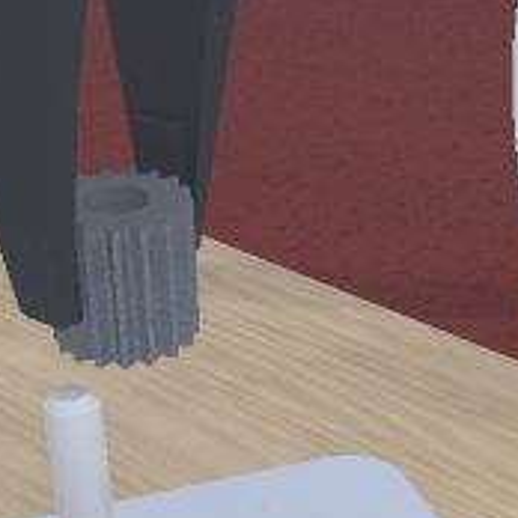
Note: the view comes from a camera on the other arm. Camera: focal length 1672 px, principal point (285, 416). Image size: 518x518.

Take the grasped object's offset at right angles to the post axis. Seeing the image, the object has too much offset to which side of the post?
The right
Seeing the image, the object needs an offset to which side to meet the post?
The left
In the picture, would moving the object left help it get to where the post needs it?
Yes
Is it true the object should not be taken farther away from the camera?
Yes
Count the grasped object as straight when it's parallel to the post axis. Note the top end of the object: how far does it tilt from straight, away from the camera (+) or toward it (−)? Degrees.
-4°
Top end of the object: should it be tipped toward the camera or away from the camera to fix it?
away
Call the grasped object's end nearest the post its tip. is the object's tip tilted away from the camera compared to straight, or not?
yes
